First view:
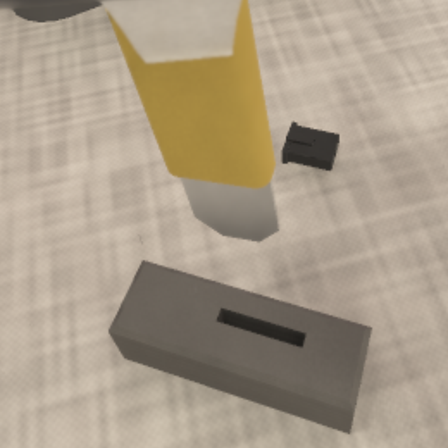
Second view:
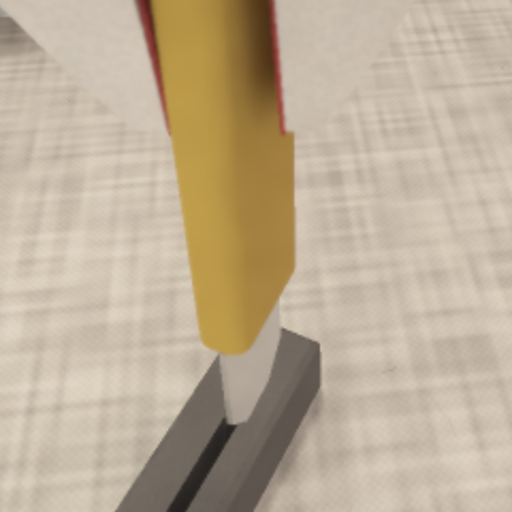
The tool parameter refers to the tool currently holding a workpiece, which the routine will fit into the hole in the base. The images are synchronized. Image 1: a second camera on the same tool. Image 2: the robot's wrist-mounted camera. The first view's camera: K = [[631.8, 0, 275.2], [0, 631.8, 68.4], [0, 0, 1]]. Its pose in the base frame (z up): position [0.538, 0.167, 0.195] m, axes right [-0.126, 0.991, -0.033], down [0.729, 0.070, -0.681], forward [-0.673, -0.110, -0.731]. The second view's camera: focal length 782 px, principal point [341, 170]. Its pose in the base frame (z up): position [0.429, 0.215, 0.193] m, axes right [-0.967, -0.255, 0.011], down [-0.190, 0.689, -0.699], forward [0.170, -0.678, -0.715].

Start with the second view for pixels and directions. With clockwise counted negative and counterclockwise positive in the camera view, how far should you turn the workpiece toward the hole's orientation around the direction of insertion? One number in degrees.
-4°

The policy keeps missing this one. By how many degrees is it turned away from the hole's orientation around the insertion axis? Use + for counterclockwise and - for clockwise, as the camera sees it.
4°

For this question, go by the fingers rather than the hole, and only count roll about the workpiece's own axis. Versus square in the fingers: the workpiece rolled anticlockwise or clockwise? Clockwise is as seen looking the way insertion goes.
Clockwise

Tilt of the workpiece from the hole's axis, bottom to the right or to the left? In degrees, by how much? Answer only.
Left, 2°

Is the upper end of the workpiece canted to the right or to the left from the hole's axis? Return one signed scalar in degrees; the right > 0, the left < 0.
2

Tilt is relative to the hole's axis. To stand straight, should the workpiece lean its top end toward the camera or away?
toward
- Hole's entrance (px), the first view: [260, 327]
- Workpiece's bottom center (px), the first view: [241, 237]
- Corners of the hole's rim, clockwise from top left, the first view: [221, 307], [306, 333], [302, 347], [216, 321]
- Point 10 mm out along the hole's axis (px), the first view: [258, 312]
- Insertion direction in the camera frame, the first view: [0.03, 0.68, 0.73]
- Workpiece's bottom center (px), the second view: [256, 399]
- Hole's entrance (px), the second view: [204, 464]
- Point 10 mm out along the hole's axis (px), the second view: [198, 444]
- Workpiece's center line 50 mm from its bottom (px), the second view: [244, 226]
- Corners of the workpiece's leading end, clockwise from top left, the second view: [265, 379], [268, 380], [247, 420], [244, 419]
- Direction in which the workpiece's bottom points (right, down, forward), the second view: [-0.03, 0.74, 0.67]
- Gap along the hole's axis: 25.6 mm
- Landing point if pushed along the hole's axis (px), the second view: [264, 455]
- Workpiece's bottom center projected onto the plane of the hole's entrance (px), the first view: [247, 281]
